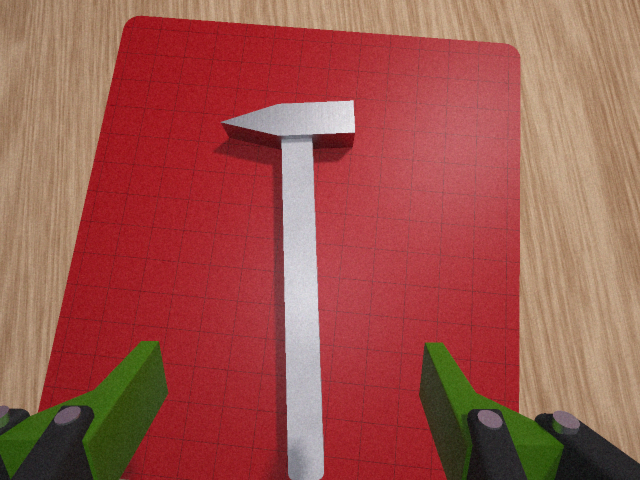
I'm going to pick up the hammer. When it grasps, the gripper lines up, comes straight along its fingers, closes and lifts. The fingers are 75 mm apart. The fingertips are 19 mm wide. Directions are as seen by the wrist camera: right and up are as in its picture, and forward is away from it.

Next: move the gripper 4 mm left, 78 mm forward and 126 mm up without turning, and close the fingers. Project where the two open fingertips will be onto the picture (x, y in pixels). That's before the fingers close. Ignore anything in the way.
(221, 66) and (369, 64)

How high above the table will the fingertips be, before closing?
52 mm

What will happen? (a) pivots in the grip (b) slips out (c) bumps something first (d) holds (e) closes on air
e
